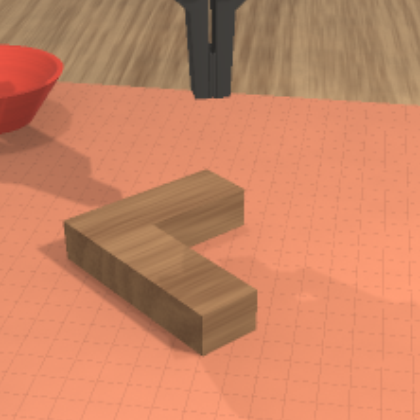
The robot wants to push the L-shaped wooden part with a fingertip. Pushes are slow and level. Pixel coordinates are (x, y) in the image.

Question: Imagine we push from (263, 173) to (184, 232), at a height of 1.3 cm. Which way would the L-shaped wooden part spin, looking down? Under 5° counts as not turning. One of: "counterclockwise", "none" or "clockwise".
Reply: none
